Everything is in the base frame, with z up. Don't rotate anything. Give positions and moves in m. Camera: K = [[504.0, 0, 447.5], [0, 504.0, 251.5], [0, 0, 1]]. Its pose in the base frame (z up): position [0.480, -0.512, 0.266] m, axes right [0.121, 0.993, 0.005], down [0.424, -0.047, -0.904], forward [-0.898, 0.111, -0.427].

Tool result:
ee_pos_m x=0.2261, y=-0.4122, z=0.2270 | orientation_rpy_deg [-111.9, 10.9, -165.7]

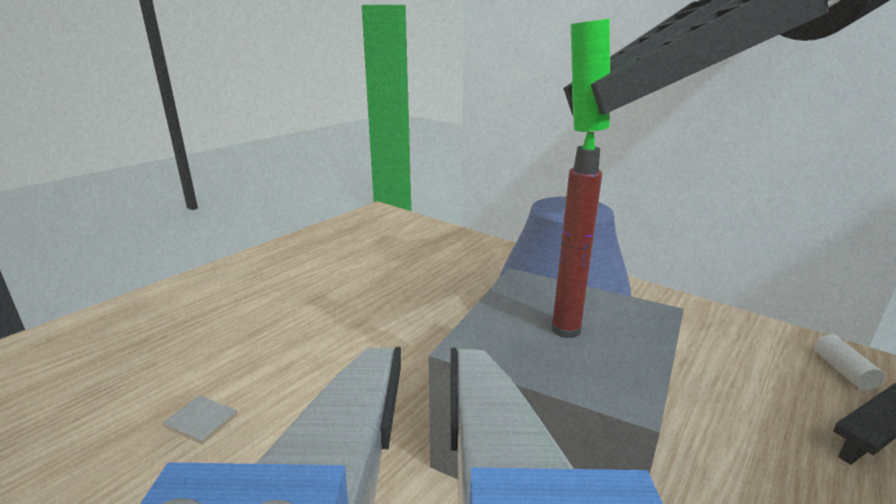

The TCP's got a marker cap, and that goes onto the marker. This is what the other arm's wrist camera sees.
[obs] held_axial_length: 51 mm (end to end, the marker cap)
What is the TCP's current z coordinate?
0.2270
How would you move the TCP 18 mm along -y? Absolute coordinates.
x=0.2261, y=-0.4302, z=0.2270
